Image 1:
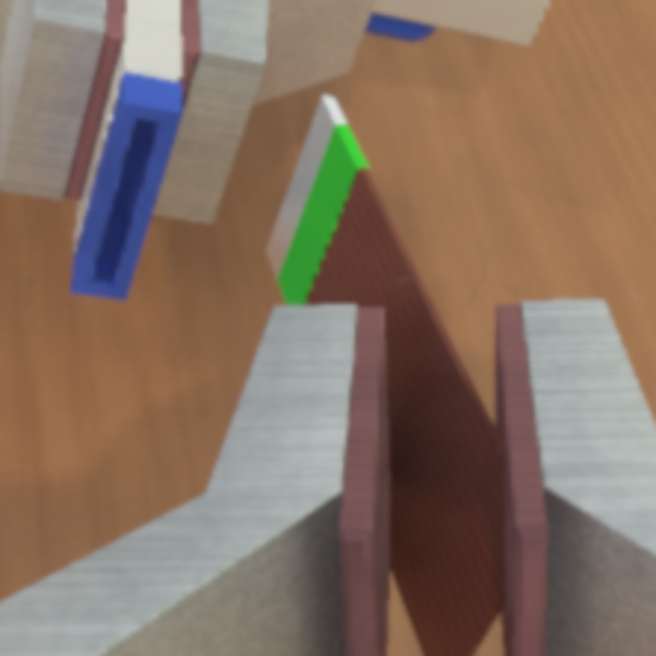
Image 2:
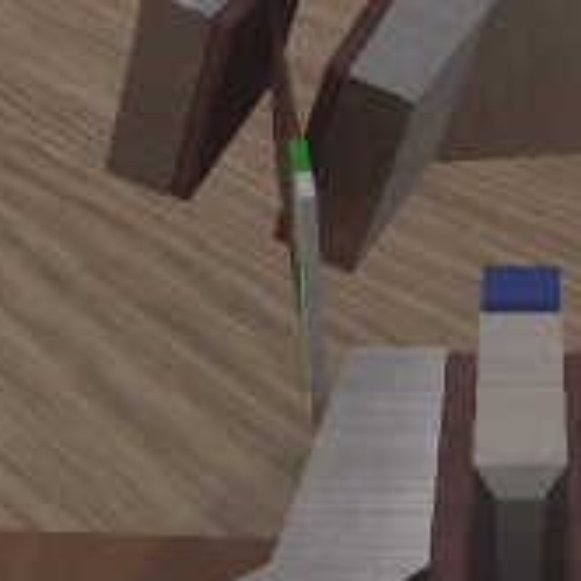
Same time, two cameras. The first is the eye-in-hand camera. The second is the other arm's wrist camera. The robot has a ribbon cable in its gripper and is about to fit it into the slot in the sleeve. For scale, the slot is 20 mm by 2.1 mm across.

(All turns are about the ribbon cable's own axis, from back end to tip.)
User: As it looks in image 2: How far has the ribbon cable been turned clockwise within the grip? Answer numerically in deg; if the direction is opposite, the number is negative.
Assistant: -22
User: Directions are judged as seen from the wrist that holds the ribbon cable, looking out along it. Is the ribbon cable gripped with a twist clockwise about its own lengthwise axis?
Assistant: yes
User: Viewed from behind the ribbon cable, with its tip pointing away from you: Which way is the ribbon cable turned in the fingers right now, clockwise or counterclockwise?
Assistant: clockwise
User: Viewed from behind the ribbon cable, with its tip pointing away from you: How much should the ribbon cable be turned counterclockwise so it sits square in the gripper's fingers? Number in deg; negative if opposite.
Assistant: 22
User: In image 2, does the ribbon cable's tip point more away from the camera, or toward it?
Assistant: toward
